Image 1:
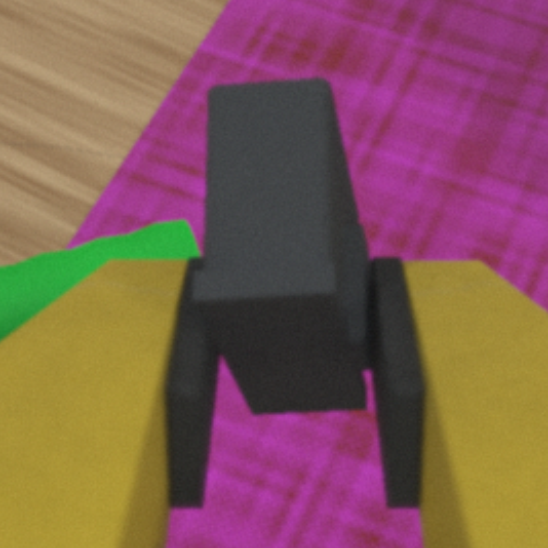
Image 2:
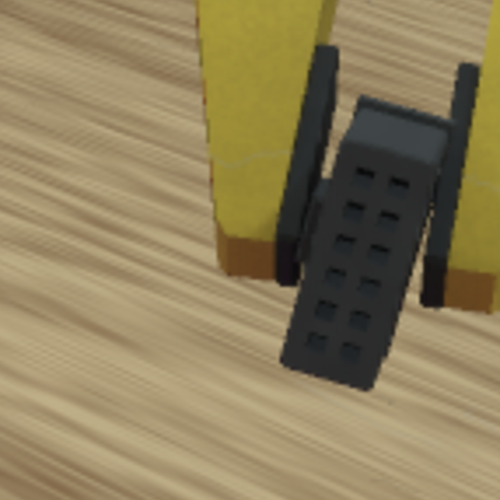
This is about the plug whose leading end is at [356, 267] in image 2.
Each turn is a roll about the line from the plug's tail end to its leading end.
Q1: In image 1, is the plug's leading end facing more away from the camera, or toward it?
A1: Away

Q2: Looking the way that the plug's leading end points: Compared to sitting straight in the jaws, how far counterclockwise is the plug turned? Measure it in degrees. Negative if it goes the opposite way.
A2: 8.0

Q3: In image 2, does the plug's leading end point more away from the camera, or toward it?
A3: Toward

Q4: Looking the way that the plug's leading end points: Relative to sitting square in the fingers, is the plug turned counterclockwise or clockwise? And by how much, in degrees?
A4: Counterclockwise, 8.0 degrees
